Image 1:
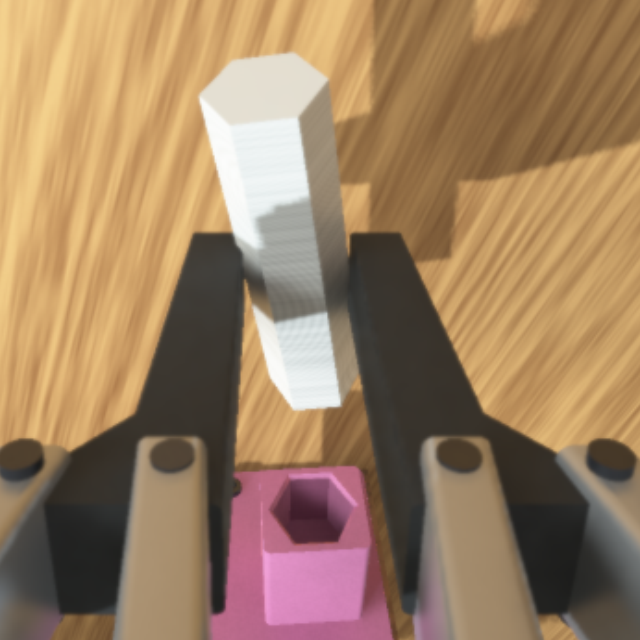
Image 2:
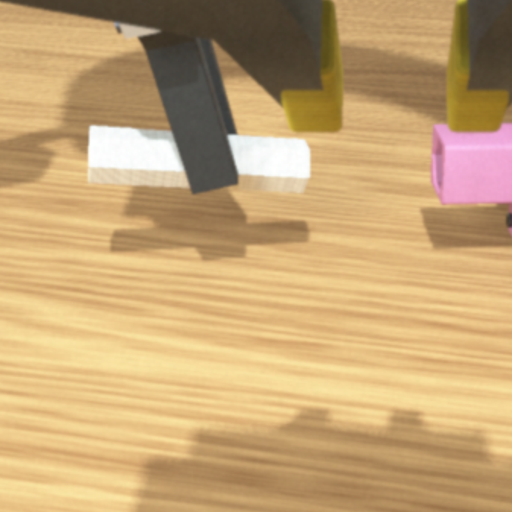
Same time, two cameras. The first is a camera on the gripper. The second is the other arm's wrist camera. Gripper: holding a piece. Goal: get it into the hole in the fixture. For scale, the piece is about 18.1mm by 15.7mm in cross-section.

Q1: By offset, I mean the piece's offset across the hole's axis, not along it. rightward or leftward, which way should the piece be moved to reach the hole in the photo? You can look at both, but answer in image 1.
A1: rightward
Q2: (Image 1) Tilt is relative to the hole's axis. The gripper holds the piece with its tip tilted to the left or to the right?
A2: The tip is tilted to the right.
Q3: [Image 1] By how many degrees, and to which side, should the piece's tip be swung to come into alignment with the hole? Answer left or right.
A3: 7 degrees, left
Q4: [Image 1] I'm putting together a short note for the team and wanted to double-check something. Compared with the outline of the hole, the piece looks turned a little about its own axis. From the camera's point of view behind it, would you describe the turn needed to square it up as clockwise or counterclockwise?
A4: Counterclockwise
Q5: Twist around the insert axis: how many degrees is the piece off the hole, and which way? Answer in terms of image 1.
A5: 3°, clockwise
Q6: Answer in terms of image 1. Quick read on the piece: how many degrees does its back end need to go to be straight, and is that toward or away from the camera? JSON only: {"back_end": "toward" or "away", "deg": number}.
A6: {"back_end": "away", "deg": 9}
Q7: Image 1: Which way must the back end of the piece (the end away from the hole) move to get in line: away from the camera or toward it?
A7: Away from the camera
